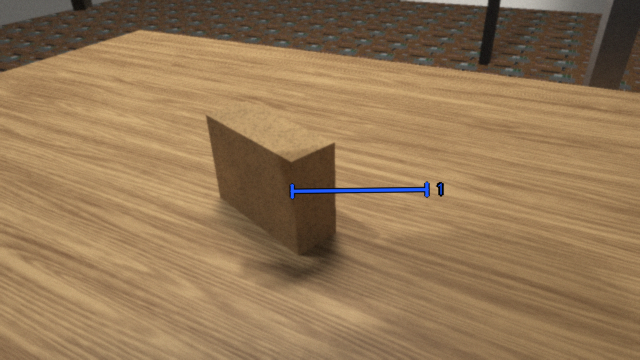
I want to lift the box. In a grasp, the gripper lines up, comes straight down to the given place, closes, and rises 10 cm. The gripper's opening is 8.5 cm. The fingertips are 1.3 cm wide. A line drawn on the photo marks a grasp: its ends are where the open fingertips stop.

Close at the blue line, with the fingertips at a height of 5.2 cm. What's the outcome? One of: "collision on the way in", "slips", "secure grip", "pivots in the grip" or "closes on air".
collision on the way in
